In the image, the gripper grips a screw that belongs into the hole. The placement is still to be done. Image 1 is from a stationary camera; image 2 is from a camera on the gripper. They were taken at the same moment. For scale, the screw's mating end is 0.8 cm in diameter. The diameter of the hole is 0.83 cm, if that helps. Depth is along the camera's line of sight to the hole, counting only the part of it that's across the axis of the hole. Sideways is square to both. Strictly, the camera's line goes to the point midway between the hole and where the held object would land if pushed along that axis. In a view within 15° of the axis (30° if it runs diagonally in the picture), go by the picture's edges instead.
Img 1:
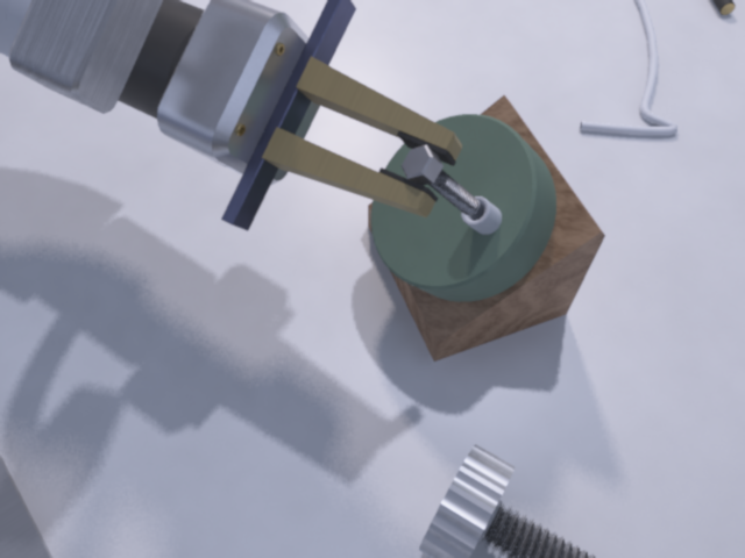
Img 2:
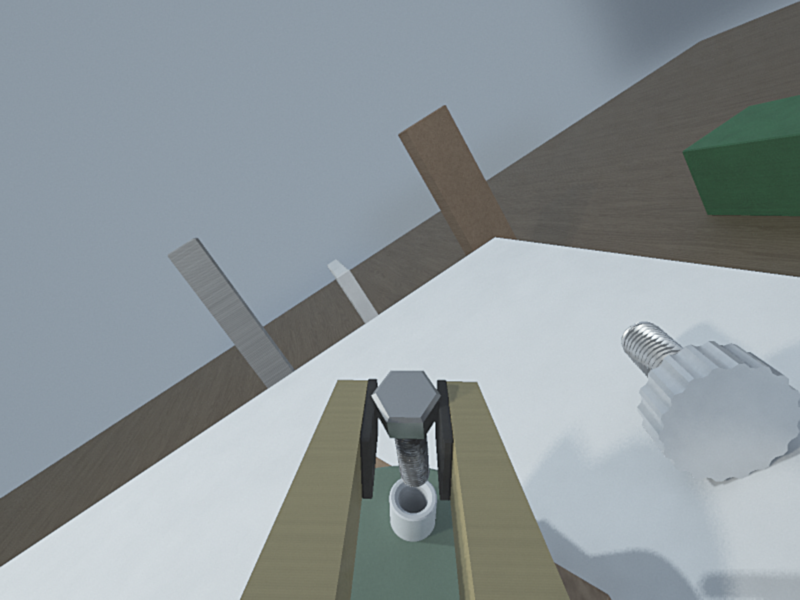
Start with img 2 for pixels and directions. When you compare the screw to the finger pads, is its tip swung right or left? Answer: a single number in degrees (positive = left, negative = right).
-3.7
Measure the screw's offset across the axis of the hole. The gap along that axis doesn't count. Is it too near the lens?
No
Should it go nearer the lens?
Yes
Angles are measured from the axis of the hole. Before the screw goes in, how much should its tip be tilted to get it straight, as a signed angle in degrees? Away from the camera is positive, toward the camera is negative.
-7.1°
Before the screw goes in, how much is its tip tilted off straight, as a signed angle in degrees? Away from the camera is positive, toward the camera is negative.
+7.1°
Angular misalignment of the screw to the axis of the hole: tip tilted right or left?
Right
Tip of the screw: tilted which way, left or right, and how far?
3.5° to the right
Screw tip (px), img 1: (471, 207)
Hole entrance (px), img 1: (475, 210)
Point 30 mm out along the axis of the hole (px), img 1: (440, 185)
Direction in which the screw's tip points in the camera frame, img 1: [0.61, 0.35, 0.71]
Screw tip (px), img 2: (415, 473)
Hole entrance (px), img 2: (413, 496)
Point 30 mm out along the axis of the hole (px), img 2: (415, 433)
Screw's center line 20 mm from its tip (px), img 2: (411, 438)
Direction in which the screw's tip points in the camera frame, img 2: [0.08, 0.67, 0.74]
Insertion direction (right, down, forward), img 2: [0.01, 0.75, 0.66]
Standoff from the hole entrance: 8 mm
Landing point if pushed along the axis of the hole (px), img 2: (414, 487)
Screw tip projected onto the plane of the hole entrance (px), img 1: (479, 213)
